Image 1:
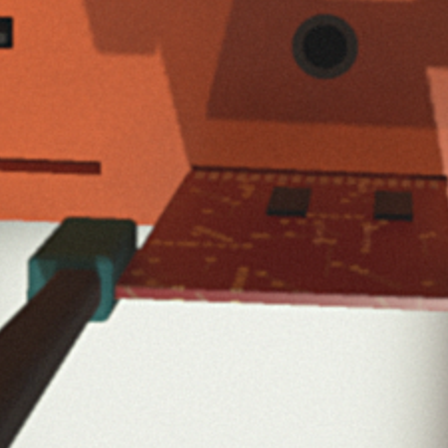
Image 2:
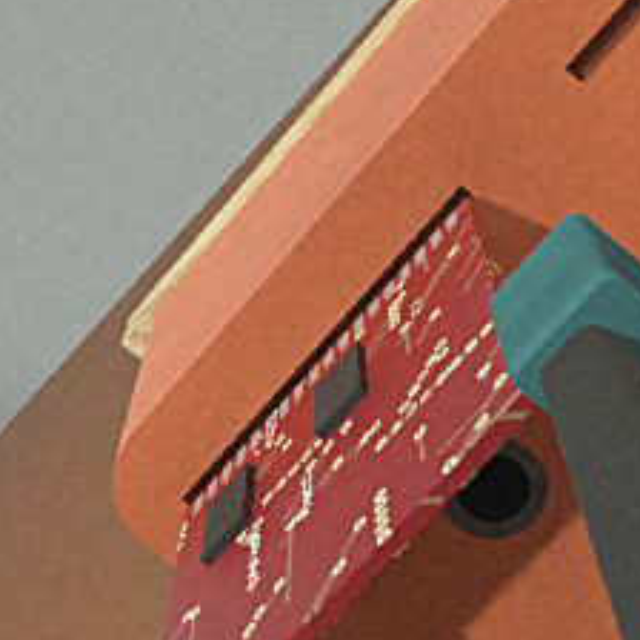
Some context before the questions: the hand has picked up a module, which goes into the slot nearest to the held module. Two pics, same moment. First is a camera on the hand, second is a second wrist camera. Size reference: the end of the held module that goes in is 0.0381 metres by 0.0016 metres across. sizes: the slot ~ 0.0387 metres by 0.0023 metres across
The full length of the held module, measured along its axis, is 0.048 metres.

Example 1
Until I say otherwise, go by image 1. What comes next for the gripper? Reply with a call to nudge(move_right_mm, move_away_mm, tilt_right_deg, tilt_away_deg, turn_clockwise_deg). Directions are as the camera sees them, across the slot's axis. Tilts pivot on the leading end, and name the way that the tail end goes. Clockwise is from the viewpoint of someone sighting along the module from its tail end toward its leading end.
nudge(0.2, 0.1, 0, 0, 0)
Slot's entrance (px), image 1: (319, 177)
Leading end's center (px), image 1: (317, 181)
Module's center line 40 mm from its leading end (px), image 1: (297, 274)
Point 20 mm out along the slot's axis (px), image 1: (311, 215)
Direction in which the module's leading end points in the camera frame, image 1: [-0.03, -0.12, 0.99]
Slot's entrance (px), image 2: (326, 354)
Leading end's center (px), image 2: (328, 363)
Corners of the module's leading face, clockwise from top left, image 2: (465, 197), (479, 208), (199, 520), (186, 509)
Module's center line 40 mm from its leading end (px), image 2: (329, 557)
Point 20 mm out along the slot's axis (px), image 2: (327, 436)
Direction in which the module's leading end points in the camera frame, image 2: [0.06, -0.28, 0.96]
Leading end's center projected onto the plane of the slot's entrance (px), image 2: (328, 353)
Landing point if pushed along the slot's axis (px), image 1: (318, 176)
